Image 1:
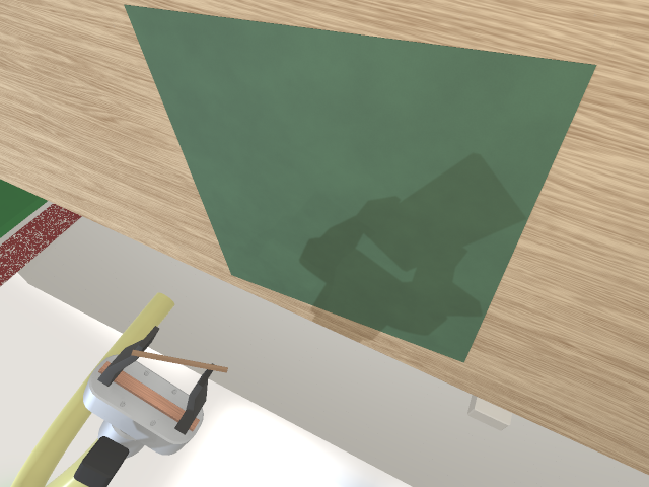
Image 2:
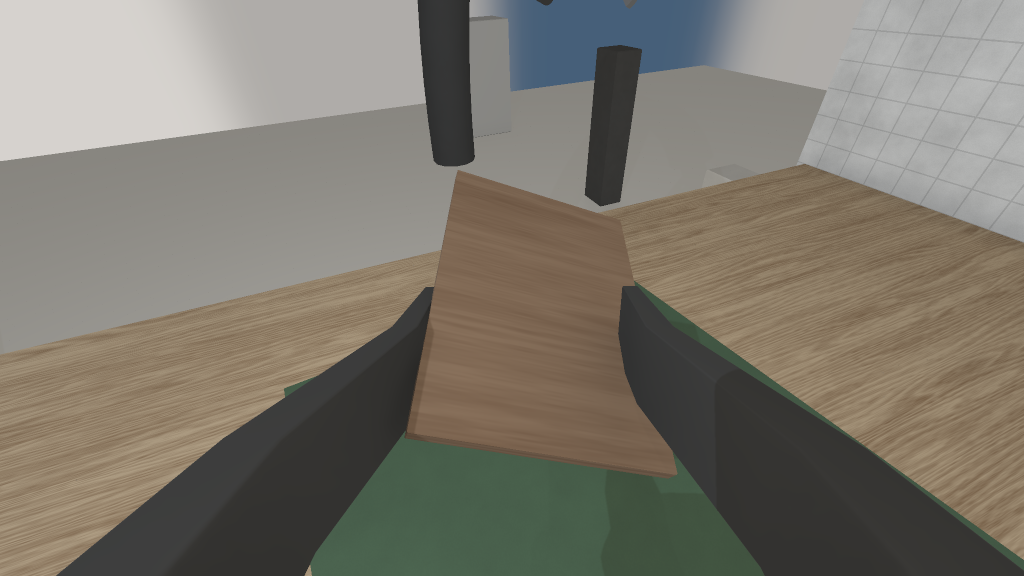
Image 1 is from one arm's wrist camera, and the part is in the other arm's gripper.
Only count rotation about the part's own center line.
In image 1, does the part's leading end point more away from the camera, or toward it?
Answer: Toward
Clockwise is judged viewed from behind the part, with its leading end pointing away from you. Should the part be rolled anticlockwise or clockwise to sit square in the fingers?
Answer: Anticlockwise
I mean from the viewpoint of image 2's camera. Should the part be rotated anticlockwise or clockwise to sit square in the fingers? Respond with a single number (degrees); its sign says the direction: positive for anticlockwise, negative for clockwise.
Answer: +21.5
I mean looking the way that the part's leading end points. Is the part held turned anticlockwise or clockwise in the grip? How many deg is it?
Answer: Clockwise, 21.5°
